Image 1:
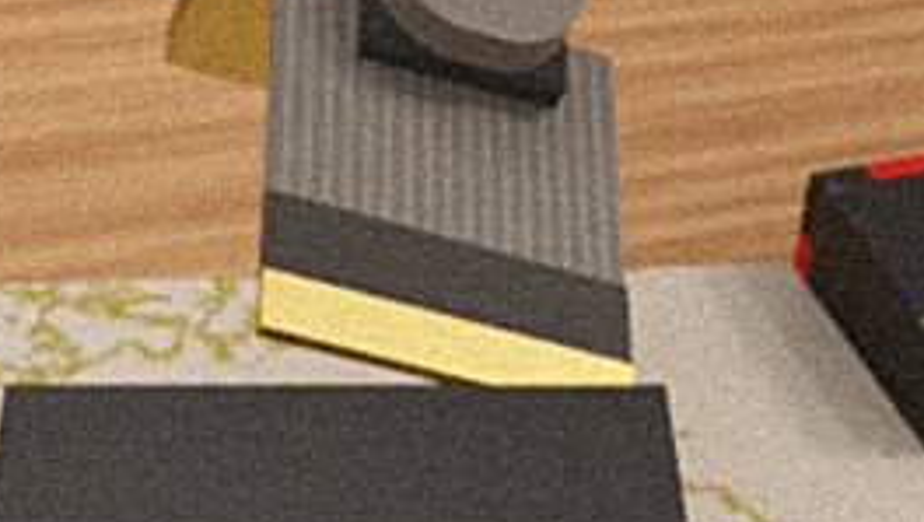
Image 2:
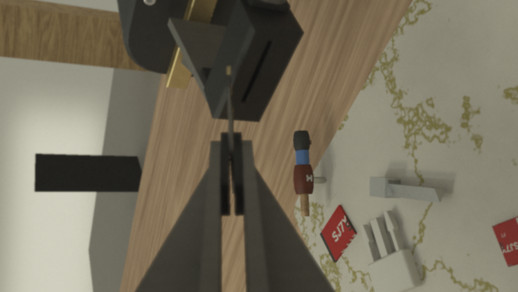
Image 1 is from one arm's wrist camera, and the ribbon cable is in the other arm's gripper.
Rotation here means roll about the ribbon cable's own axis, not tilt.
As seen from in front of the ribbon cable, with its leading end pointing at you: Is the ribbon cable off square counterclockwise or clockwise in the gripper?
Clockwise
